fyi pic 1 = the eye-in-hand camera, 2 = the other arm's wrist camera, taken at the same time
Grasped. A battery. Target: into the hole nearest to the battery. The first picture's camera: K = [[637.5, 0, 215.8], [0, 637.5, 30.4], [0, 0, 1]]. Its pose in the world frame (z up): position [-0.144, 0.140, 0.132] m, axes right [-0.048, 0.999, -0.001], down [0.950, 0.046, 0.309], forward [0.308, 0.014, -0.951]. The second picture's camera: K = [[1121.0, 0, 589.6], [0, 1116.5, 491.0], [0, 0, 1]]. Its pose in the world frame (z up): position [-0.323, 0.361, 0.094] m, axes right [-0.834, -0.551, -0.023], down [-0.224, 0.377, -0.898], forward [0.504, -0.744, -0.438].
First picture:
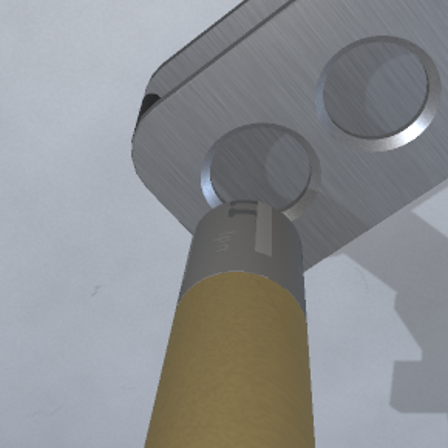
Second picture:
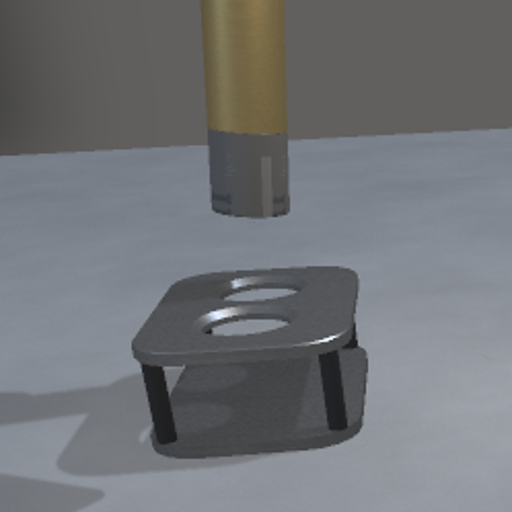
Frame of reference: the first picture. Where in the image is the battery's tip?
(246,248)
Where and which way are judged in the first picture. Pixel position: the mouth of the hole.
(260,177)
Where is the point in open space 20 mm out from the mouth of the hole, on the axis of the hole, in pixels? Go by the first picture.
(267,233)
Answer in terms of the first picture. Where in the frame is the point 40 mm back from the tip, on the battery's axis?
(232,426)
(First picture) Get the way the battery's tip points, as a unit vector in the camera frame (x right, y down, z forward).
[0.09, -0.24, 0.97]
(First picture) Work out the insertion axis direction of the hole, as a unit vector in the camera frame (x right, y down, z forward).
[0.00, -0.31, 0.95]
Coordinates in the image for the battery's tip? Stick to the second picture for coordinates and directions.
(251,211)
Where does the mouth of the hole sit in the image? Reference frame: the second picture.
(259,287)
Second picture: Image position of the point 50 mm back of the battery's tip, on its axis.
(243,19)
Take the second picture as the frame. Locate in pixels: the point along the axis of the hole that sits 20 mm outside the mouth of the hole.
(248,217)
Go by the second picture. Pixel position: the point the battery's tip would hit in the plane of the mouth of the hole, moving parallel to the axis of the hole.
(262,282)
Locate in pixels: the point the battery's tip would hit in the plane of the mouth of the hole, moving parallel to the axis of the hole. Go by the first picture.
(242,189)
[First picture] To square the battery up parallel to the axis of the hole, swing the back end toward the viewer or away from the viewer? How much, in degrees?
Away, 4°
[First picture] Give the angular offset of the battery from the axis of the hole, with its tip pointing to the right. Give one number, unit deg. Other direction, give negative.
+5
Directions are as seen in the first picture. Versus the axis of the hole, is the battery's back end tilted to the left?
Yes
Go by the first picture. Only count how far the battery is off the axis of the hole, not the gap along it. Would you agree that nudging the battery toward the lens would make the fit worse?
No
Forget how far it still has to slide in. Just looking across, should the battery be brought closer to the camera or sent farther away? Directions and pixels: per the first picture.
closer
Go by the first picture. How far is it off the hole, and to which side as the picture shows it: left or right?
4 mm to the left
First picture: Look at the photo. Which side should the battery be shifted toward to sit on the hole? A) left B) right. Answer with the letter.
B
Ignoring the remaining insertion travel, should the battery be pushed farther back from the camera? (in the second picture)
No.
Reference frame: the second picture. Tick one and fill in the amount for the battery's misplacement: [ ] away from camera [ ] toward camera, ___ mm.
Away from camera, 5 mm
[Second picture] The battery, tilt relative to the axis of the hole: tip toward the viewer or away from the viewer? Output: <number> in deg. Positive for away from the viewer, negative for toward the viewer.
-1
